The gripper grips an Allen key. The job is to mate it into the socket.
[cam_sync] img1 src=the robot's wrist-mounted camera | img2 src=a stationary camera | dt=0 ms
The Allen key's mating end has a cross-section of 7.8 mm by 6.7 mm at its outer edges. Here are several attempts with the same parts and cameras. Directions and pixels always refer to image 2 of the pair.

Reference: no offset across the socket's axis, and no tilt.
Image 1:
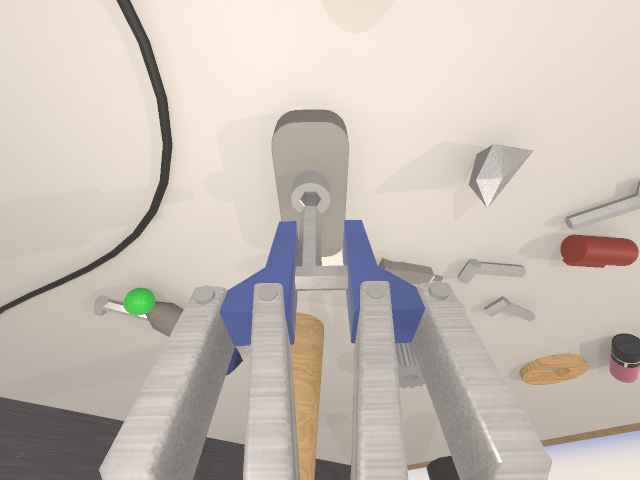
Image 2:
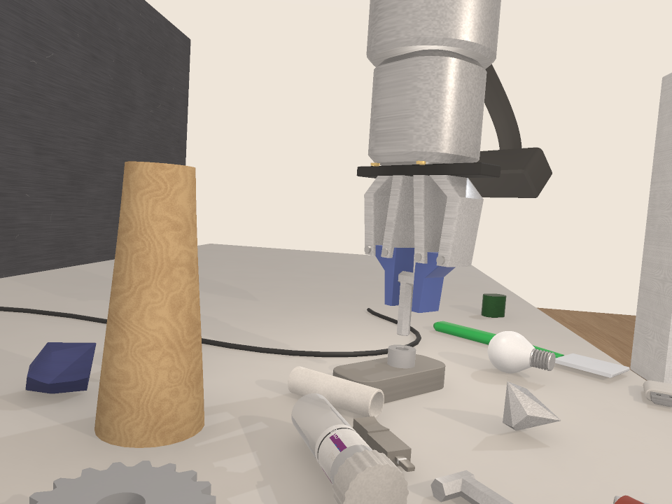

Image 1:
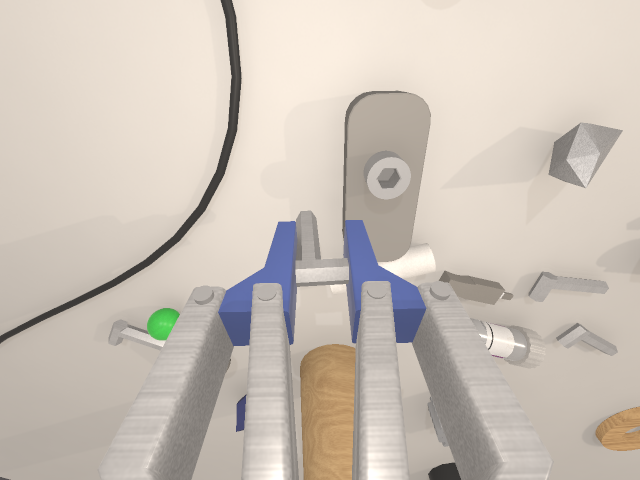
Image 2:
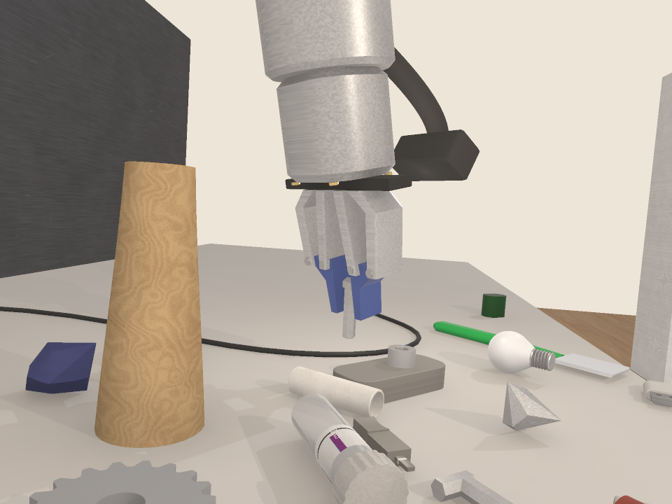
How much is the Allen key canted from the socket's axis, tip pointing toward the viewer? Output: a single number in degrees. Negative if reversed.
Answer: -5

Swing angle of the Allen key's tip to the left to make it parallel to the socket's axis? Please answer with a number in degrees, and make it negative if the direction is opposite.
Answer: +1

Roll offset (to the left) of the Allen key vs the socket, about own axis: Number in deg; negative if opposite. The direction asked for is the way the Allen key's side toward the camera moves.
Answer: 0
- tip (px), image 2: (348, 336)

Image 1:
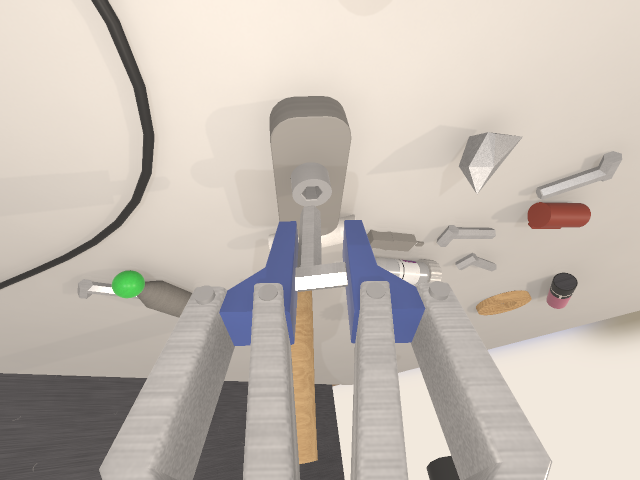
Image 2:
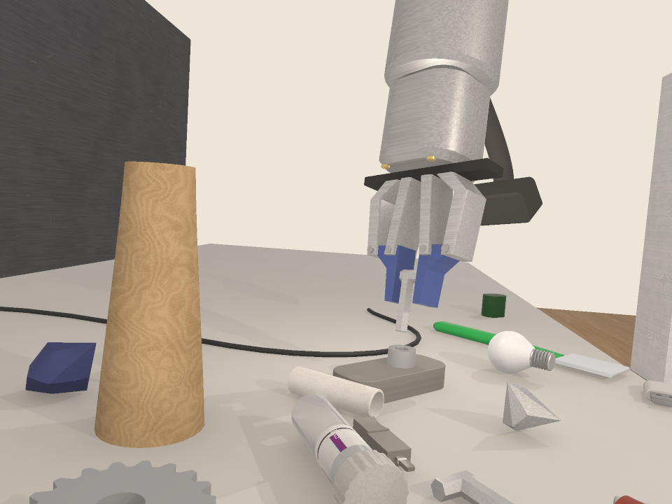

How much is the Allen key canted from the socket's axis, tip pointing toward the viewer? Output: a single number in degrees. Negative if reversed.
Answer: +14

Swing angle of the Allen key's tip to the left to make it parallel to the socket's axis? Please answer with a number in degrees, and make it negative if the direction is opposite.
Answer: -3

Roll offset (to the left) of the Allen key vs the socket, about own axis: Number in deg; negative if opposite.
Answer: -11
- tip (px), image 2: (400, 331)

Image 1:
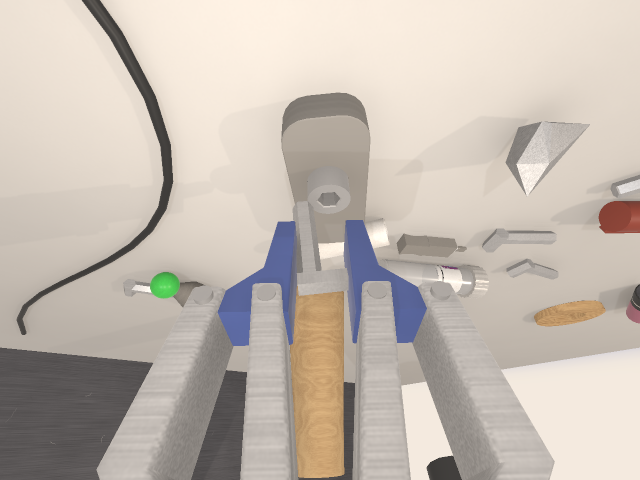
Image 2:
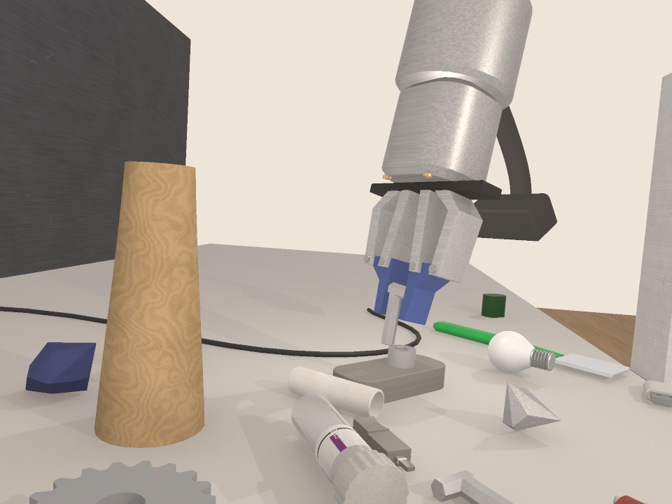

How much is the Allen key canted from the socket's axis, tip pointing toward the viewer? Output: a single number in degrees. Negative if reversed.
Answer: -1

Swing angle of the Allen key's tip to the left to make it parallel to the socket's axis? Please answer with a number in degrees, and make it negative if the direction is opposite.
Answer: -6

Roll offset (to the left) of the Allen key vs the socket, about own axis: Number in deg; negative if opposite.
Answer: +4
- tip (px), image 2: (387, 343)
